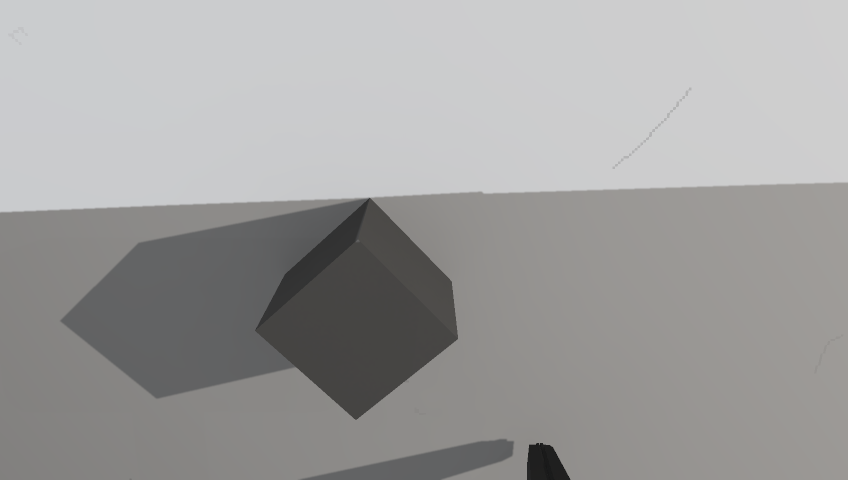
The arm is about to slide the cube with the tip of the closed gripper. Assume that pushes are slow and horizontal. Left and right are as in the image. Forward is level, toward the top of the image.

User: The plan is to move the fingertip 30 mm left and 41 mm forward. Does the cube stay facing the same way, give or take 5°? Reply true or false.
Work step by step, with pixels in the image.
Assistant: The push goes from (538, 452) to (412, 298).
In the image, it goes mostly up.
The center of mass is at (363, 303). Projected to the push's height, it's at (366, 286).
The push's line passes right of the center of mass.
Pushing up, right of the center of mass, turns it counterclockwise.
Answer: false
